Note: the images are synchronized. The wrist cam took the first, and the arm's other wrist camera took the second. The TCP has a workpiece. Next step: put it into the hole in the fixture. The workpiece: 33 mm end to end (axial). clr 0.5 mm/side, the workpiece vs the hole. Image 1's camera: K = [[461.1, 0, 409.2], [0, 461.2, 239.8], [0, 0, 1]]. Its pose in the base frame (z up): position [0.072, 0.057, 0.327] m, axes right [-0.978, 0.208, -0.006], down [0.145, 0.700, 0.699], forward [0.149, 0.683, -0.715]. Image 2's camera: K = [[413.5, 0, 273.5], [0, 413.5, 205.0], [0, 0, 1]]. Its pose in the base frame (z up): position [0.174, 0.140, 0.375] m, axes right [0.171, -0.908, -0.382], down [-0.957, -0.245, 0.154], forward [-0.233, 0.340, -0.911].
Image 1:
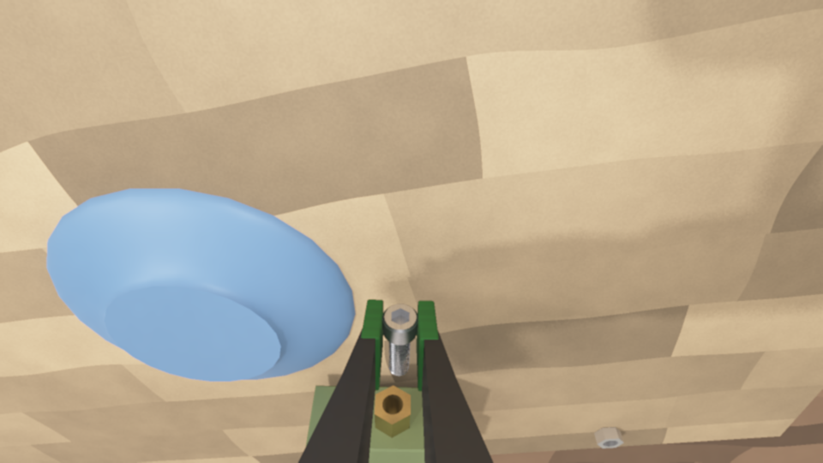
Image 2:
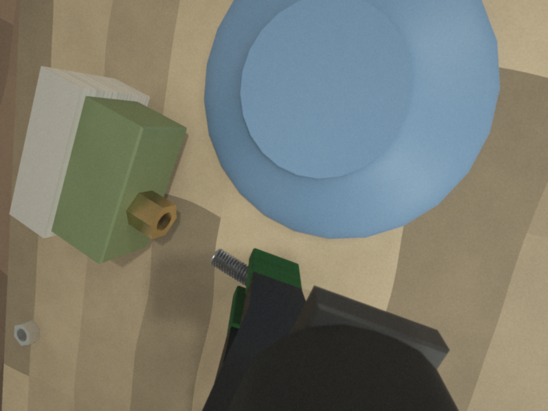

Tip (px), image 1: [398, 367]
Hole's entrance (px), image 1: [392, 404]
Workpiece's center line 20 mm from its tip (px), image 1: [399, 338]
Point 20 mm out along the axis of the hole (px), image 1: [393, 380]
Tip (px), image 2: [215, 256]
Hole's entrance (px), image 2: [164, 221]
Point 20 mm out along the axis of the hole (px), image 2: [201, 245]
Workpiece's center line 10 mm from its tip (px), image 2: [235, 268]
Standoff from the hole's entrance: 26.7 mm
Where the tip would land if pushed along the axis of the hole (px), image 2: [165, 225]
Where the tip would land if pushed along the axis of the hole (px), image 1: [398, 399]
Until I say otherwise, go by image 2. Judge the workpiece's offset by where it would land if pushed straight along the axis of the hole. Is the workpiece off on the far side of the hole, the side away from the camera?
Yes
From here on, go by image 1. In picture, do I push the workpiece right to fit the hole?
No
